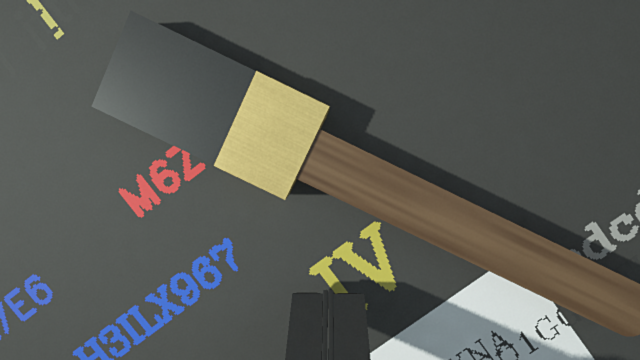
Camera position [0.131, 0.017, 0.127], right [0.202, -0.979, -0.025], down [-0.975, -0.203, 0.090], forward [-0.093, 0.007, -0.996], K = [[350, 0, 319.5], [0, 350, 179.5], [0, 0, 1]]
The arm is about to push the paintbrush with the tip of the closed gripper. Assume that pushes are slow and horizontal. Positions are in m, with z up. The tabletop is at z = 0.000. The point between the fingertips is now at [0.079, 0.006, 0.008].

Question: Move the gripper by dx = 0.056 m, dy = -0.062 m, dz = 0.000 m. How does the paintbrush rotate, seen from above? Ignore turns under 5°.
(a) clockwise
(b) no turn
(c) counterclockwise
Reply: c
